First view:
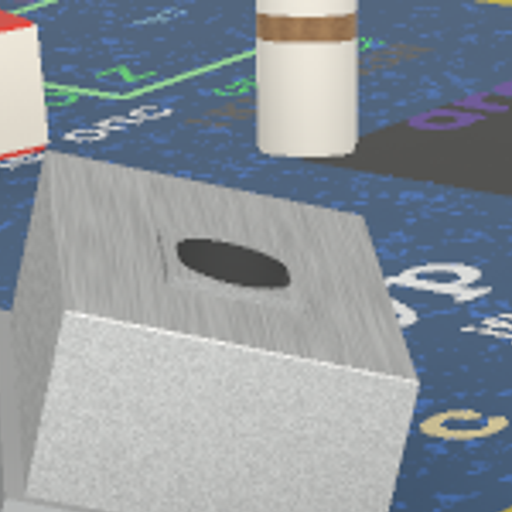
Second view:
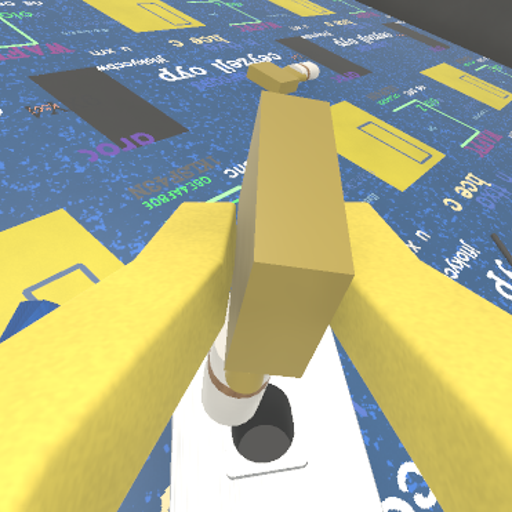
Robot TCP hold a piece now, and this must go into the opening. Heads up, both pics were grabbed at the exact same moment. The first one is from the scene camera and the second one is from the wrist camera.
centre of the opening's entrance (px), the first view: (233, 263)

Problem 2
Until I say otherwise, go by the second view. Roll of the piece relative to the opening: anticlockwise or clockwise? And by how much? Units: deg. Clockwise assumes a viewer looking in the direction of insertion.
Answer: clockwise, 8°

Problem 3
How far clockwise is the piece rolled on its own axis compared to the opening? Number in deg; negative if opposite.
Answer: +8
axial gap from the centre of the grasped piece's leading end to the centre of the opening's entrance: 18 mm
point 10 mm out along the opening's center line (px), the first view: (248, 196)
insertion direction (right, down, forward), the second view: [0.04, 0.80, 0.59]
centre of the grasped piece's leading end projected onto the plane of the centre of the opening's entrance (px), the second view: (237, 424)
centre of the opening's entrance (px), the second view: (261, 420)
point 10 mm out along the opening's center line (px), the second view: (259, 399)

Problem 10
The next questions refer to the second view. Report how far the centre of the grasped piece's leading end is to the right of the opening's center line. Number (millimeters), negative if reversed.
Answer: -7

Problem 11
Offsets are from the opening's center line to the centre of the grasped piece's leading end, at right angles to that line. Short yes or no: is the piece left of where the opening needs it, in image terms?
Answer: Yes
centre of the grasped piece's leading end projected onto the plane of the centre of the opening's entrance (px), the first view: (278, 272)
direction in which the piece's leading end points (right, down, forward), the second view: [-0.19, 0.73, 0.66]
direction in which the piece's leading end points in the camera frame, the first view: [-0.01, 0.96, 0.29]

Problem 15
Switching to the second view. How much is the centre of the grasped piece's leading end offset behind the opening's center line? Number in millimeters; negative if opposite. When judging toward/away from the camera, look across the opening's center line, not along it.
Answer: 0

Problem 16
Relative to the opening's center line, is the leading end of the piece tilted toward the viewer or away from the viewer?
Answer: away

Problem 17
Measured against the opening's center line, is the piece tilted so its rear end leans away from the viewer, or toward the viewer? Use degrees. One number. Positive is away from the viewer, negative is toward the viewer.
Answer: -8
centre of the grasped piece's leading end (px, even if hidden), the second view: (230, 386)
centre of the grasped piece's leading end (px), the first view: (307, 148)
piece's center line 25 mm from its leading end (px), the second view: (247, 332)
